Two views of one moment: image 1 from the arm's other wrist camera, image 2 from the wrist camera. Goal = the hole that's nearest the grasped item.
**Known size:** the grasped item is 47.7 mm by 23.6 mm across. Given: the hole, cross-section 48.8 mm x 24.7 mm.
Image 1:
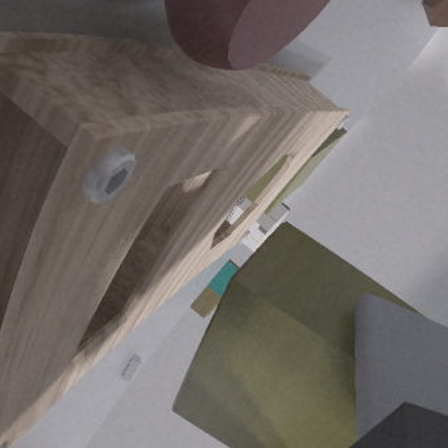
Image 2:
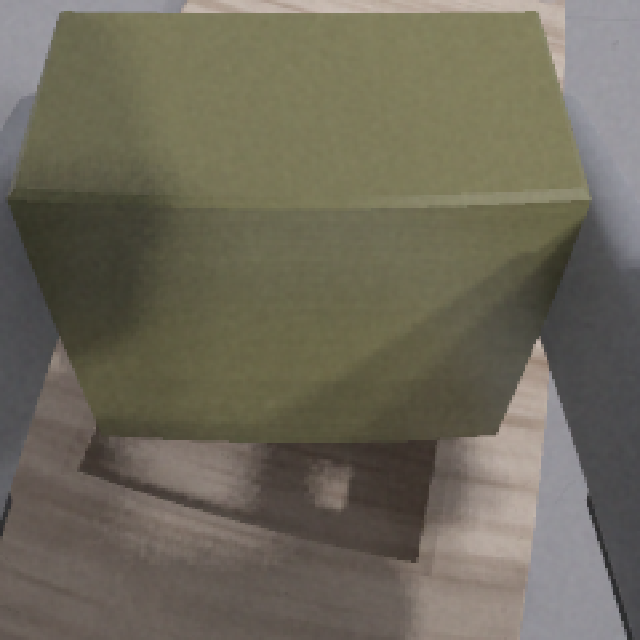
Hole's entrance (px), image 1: (141, 269)
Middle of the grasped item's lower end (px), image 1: (219, 321)
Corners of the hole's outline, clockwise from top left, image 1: (167, 193), (224, 170), (126, 317), (72, 365)
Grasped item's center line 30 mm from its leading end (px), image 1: (331, 394)
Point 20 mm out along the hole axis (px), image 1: (210, 328)
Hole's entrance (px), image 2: (268, 445)
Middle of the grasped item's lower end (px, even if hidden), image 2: (299, 362)
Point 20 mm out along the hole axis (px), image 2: (287, 393)
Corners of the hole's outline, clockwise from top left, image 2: (133, 328), (445, 412), (418, 561), (76, 468)
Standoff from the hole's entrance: 20.5 mm
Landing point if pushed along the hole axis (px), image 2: (278, 419)
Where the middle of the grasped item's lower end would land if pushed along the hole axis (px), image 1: (151, 263)
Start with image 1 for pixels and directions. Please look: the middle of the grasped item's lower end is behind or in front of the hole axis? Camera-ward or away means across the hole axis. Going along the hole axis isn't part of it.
Behind
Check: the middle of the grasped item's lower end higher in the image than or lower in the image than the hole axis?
Higher
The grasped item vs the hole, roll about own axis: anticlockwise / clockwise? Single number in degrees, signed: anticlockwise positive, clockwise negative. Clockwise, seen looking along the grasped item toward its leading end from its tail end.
13
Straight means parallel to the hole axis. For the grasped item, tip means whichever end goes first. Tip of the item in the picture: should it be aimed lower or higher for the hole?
higher
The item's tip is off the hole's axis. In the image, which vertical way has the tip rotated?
Down
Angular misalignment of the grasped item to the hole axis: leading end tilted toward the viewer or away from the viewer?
Away
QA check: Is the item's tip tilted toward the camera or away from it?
The tip is tilted 5° away from the camera.
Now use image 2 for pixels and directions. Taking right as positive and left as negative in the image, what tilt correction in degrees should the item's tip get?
-8°
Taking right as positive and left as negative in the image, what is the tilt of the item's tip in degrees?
8°
